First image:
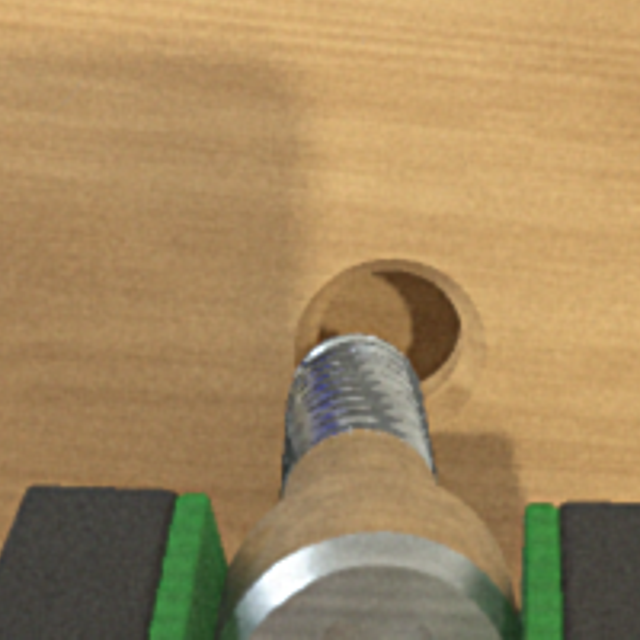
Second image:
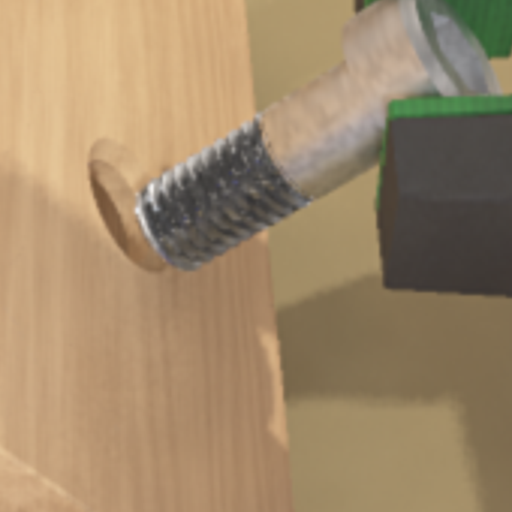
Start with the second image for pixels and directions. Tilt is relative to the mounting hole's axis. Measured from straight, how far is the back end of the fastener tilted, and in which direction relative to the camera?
3°, toward the camera

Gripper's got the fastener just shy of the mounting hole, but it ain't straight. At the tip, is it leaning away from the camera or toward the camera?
Away

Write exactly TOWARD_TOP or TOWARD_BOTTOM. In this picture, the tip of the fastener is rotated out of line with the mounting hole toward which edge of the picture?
TOWARD_BOTTOM

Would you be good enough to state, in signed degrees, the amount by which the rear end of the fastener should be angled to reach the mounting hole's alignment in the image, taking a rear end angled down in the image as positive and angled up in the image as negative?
+6°

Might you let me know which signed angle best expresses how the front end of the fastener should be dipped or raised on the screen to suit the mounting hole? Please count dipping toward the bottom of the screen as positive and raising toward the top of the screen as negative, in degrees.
-6°

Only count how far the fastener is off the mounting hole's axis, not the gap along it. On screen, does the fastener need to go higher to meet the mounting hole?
Yes
